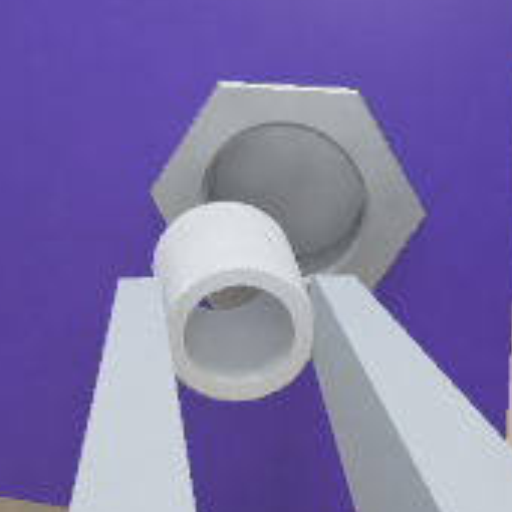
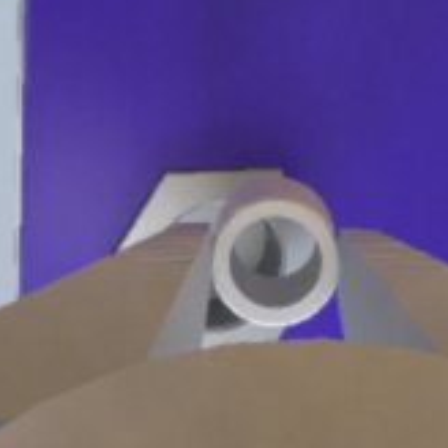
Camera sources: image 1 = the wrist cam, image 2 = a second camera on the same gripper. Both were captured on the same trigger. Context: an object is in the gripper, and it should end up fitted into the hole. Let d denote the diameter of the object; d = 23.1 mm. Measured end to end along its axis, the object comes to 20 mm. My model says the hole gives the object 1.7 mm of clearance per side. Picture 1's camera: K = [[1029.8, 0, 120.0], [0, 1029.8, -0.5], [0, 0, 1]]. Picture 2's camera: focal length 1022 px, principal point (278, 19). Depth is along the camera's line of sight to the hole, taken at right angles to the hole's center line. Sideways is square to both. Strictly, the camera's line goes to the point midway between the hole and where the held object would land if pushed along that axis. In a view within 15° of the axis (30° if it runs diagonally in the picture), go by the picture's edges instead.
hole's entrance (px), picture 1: (282, 204)
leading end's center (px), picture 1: (222, 266)
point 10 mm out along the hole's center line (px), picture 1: (277, 222)
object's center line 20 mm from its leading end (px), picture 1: (238, 334)
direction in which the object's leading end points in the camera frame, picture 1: [-0.02, -0.25, 0.97]
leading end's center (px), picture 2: (274, 235)
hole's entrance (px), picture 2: (219, 267)
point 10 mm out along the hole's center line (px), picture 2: (230, 288)
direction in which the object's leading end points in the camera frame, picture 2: [-0.01, -0.02, 1.00]
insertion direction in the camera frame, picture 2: [-0.27, -0.18, 0.95]
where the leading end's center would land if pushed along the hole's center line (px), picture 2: (264, 222)
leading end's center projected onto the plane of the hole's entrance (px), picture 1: (228, 251)
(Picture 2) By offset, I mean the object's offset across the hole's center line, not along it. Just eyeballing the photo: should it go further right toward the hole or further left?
It should go further left.
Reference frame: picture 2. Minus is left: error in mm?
12.5 mm
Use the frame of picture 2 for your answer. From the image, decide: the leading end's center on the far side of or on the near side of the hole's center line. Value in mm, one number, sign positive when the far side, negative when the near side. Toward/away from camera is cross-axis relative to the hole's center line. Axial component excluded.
-3.0
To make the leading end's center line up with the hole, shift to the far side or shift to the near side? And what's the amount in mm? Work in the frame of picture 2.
far side, 3.0 mm
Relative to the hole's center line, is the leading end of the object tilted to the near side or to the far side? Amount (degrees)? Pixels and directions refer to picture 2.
far side, 15°
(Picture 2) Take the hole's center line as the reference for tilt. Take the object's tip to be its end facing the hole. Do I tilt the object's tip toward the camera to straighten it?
Yes.
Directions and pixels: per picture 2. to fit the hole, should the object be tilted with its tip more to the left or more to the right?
left
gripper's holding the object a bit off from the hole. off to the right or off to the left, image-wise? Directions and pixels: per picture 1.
to the left
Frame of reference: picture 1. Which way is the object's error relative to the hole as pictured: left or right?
Left
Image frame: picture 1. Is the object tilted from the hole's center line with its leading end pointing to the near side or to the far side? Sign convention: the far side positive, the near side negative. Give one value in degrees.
-4
